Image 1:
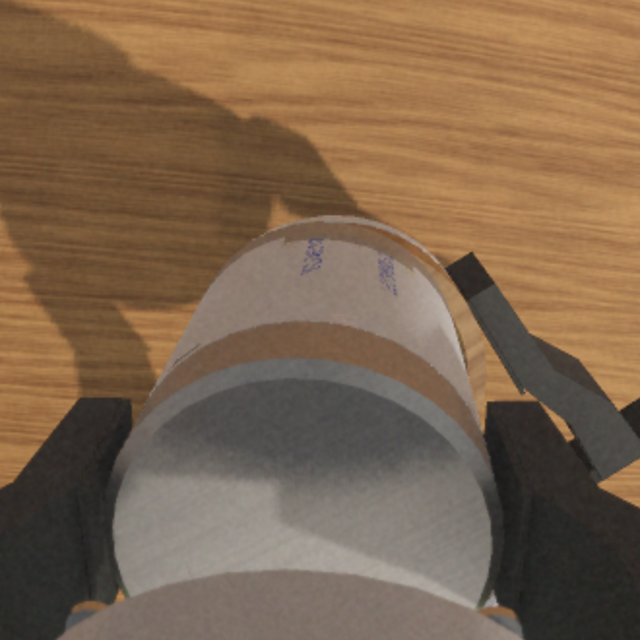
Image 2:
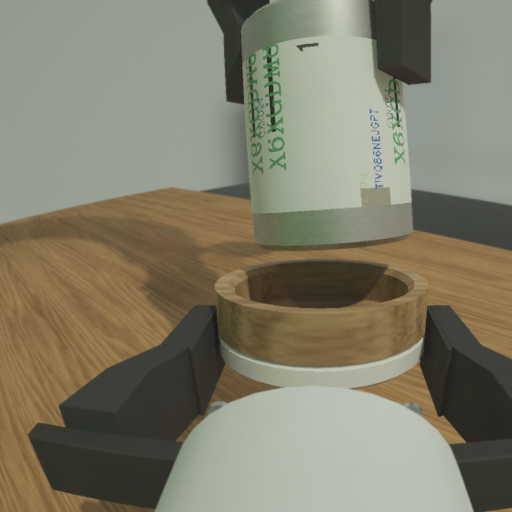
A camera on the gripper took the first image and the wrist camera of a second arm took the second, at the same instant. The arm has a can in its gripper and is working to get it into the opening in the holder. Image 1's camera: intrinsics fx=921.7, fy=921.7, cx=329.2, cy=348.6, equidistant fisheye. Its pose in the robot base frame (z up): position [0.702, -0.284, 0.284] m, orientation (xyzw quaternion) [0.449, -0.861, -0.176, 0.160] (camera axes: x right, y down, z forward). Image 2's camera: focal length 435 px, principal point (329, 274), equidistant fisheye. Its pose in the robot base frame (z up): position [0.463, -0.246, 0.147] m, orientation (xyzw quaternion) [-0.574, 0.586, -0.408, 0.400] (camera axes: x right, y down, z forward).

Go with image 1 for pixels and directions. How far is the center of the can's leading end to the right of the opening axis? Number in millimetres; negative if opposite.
-1.8
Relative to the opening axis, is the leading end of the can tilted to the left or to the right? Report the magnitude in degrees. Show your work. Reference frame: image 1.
Leading end at (324, 346)
50 mm back along its center line: (312, 449)
If it were straight, that would be at (338, 450)
The difference has a component of 25.6 px to the left
At about 5.88 px/mm, that's 25.6 / 5.88 = 4.4 mm
Its rear end leans asin(4.4 / 50) = 5° that way, so its leading end points to the right
Final answer: 5 degrees right
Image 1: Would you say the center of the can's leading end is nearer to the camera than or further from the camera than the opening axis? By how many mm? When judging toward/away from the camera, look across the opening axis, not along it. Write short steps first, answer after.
Image 1: leading end at (324, 346), opening at (338, 384)
Image 2: leading end at (334, 240), opening at (321, 279)
Let g be the gap along the axis, d the offset away from image 1's camera, and s the offset to the right in image 1
s ≈ -1.8 mm
In image 1 it looks -8.7 mm out along the axis: 0.4 g + 0.92 d + 0.01 s = -8.7
In image 2 it looks 14.3 mm out along the axis: 0.97 g - 0.22 d - 0.11 s = 14.3
Solving: g = 11.3 mm, d = -14.3 mm
Final answer: 14.3 mm nearer
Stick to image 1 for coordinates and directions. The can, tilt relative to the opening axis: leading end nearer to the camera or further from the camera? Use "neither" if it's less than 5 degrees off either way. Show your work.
If it were straight, the can would be seen about 21° from end-on
It's seen about 21° from end-on
Its rear end leans 21 - 21 = 0°
Final answer: neither
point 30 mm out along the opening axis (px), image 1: (347, 441)
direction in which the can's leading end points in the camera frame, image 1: [0.04, -0.35, 0.93]
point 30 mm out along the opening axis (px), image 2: (321, 190)
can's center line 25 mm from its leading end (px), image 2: (329, 171)
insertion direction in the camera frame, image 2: [0.00, 0.97, 0.23]
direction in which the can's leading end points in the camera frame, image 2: [0.07, 0.98, 0.18]
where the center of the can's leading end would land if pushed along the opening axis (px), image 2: (334, 270)
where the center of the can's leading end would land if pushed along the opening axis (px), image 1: (322, 328)
